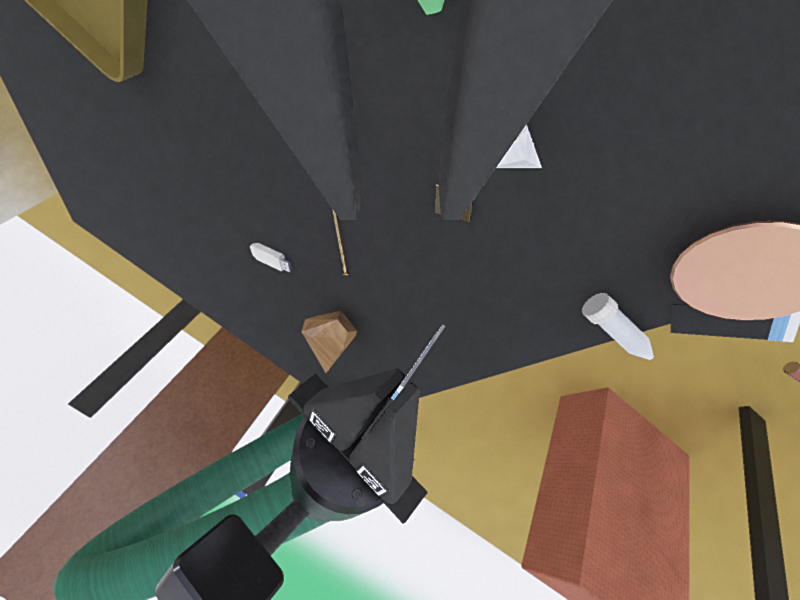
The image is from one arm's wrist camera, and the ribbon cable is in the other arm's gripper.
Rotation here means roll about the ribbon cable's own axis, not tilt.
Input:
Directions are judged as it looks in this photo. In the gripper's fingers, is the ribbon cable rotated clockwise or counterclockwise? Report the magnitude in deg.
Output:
9° counterclockwise

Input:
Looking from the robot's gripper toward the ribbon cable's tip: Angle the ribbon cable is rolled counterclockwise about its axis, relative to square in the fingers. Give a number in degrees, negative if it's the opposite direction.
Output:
-9

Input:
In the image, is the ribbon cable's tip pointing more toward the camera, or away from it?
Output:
toward

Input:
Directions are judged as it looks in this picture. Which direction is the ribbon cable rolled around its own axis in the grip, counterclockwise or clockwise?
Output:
counterclockwise
